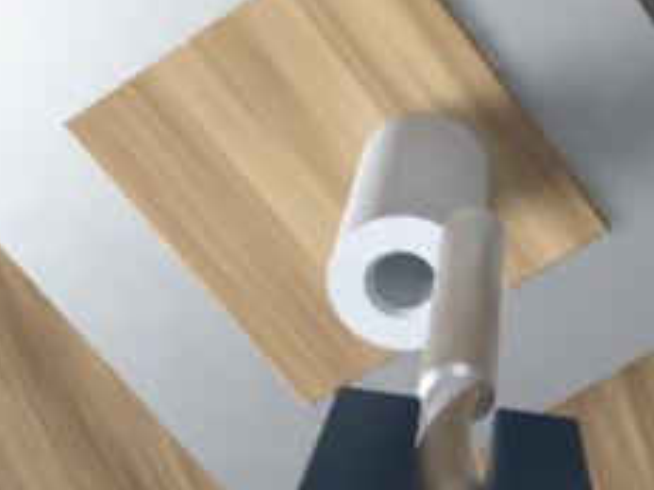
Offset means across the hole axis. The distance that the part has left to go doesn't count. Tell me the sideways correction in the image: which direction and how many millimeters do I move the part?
Left, 7.6 mm

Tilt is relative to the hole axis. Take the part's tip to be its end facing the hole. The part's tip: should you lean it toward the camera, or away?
away

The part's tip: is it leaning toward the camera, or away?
toward

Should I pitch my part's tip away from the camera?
Yes.

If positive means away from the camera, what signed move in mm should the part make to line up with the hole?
+9.6 mm
